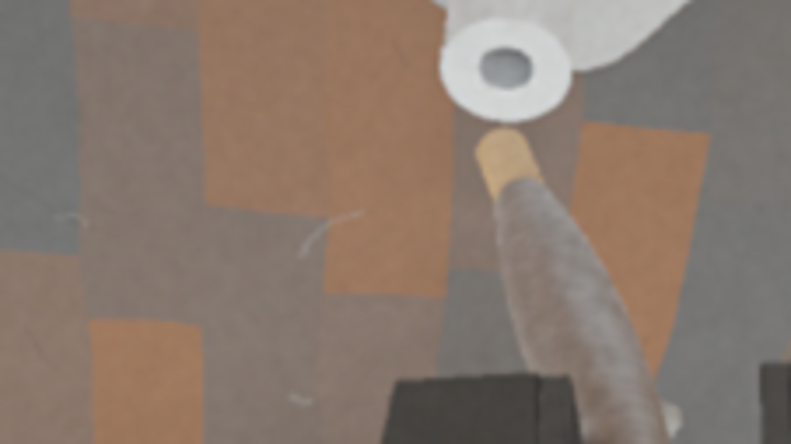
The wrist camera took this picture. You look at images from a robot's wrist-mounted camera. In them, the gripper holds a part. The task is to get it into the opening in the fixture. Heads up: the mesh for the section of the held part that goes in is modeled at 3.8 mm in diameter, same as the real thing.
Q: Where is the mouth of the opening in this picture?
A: x=506, y=70
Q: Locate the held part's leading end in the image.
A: x=502, y=149
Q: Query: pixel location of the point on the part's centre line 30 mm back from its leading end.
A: x=588, y=366
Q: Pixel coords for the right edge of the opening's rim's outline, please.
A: x=534, y=73
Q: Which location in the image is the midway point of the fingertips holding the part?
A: x=675, y=439
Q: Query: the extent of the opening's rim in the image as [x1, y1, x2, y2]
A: [478, 48, 534, 92]
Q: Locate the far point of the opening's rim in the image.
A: x=504, y=92
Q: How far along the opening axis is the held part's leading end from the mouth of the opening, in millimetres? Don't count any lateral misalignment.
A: 7.9 mm
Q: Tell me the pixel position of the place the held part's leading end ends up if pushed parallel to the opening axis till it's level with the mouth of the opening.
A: x=508, y=83
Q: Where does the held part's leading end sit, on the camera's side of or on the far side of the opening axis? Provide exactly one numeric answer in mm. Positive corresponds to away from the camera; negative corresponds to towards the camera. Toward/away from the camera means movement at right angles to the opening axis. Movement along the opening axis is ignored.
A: +1.2
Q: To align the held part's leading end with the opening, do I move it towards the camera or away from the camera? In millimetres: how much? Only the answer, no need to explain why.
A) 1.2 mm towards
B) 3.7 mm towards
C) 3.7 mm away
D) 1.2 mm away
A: A
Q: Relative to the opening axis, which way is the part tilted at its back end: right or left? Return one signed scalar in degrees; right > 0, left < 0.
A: +13
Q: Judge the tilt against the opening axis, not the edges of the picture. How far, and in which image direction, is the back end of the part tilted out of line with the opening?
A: 13° to the right
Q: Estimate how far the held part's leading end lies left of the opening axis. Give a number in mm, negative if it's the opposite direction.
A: -0.3
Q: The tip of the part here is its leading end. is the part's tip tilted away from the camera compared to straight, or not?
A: yes
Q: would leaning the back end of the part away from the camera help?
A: yes
